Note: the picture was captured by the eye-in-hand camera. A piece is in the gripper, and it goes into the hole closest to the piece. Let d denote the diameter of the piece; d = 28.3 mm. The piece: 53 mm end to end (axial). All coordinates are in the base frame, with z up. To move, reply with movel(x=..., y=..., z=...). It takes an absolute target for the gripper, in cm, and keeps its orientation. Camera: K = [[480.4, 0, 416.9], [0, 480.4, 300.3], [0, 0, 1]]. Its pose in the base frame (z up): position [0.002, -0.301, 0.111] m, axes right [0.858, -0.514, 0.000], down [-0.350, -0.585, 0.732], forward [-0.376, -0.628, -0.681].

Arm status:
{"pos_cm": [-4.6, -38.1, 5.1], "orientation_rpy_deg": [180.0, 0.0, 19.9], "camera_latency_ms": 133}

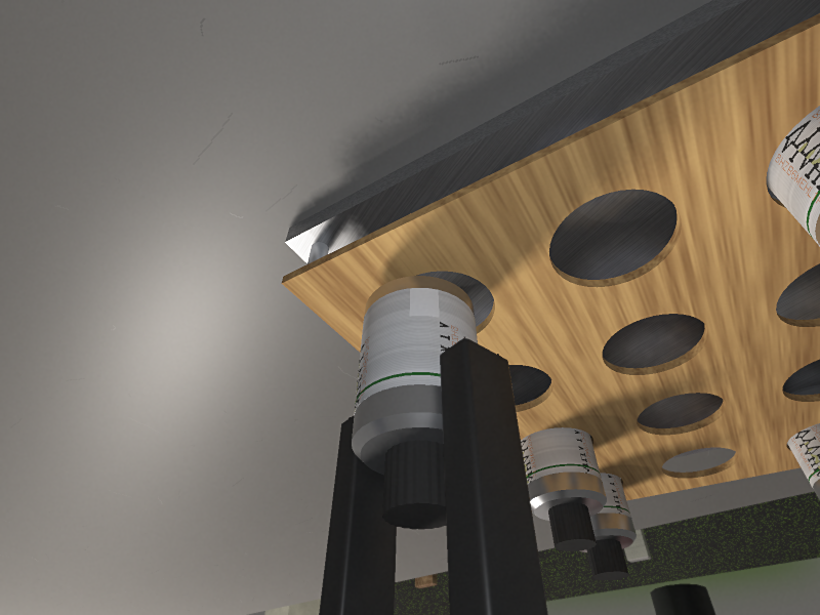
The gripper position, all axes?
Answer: [-4.6, -38.1, 5.1]
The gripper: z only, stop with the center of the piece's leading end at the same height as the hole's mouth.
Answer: movel(x=-4.6, y=-38.1, z=4.7)
